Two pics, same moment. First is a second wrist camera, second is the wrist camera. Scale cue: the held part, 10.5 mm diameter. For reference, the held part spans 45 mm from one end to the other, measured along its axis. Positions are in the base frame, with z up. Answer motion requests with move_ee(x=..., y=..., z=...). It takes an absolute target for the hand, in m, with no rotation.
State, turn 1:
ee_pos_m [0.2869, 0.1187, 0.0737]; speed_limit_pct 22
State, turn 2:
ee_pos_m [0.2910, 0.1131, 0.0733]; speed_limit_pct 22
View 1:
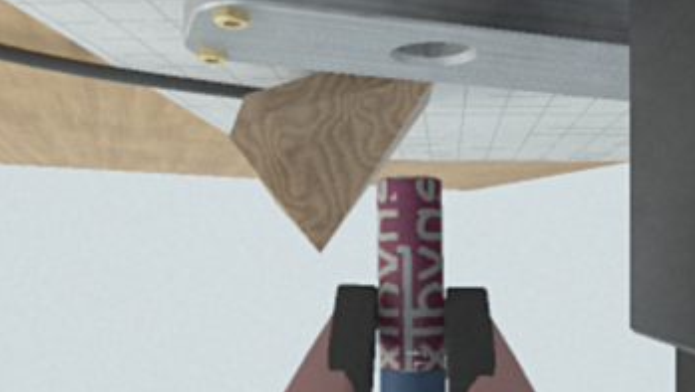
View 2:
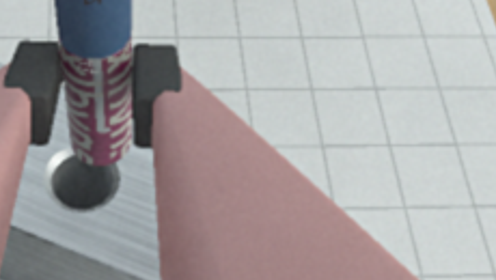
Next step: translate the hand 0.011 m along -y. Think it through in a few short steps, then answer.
Now at [0.2910, 0.1131, 0.0733]
Move by [0.0000, -0.0110, 0.0000]
x: 0.2910 + 0.0000 = 0.2910
y: 0.1131 - 0.0110 = 0.1021
z: 0.0733 + 0.0000 = 0.0733
=> move_ee(x=0.2910, y=0.1021, z=0.0733)
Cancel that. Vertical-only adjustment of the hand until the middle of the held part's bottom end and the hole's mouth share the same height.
move_ee(x=0.2910, y=0.1131, z=0.0518)
